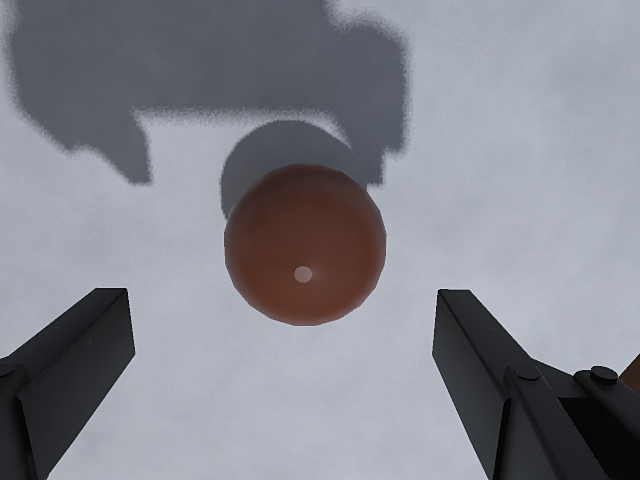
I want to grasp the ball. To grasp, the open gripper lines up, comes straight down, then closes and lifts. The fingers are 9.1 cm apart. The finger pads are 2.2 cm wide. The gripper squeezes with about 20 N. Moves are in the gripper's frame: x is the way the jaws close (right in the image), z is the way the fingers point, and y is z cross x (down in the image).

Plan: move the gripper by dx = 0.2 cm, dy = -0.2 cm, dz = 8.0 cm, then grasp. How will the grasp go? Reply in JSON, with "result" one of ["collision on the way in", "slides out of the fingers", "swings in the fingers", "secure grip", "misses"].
{"result": "secure grip"}

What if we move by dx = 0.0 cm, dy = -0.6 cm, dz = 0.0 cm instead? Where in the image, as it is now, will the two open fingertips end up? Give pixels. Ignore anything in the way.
[129, 303] and [436, 305]

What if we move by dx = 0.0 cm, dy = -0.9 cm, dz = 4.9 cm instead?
[176, 243] and [406, 244]
